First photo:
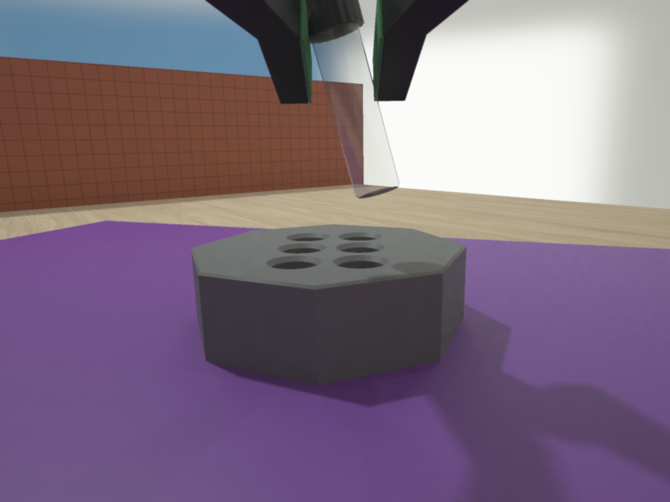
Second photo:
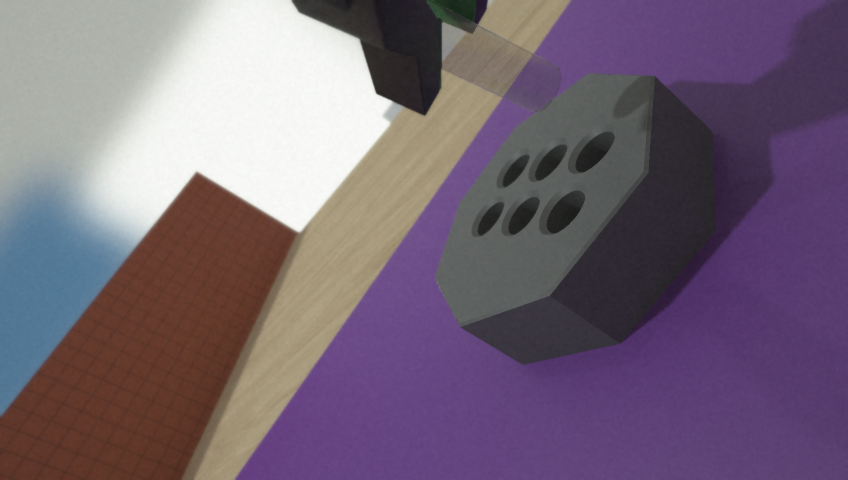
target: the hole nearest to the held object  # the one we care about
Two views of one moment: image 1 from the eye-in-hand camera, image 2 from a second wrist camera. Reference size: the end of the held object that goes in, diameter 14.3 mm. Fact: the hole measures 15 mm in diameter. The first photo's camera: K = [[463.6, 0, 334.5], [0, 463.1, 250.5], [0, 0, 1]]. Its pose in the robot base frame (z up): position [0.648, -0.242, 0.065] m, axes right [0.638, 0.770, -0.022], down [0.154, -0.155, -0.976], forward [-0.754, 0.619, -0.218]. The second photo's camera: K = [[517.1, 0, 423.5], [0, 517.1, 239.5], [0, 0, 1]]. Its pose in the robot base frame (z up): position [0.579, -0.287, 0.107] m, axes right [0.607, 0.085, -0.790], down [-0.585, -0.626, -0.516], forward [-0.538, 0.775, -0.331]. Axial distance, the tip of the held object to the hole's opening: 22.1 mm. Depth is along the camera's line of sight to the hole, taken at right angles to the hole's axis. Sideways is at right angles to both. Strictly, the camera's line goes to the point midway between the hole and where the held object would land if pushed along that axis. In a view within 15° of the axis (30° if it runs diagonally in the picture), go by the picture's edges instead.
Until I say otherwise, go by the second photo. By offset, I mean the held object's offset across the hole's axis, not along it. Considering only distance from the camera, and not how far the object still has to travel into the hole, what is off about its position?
It is too far from the camera

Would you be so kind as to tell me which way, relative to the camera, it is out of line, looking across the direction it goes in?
Away from the camera

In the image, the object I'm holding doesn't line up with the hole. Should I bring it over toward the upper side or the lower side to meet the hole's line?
lower

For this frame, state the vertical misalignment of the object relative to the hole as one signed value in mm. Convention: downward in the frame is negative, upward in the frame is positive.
+5 mm

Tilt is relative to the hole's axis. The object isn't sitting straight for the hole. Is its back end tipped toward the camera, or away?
Toward

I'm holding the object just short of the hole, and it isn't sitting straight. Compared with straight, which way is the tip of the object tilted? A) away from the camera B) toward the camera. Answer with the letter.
A

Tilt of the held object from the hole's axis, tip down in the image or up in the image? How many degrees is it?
Up, 12.0 degrees

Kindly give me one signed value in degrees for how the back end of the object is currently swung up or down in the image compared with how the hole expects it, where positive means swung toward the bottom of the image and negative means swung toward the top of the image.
+12.0°
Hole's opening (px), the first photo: (360, 261)
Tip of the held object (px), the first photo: (378, 192)
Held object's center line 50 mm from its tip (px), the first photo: (332, 26)
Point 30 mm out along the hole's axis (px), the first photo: (359, 167)
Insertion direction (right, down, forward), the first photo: [0.02, 0.98, 0.22]
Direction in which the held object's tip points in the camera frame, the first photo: [0.28, 0.93, 0.21]
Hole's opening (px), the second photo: (590, 148)
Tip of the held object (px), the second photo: (546, 89)
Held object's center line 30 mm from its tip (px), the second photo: (459, 46)
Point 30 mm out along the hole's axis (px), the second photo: (519, 88)
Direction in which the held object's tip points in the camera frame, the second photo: [0.88, 0.27, 0.39]
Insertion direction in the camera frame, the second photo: [0.79, 0.52, 0.33]
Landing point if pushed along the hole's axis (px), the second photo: (597, 133)
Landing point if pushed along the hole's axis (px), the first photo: (378, 260)

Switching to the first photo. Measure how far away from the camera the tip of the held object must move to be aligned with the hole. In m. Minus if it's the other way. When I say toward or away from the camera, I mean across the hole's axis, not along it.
-0.001
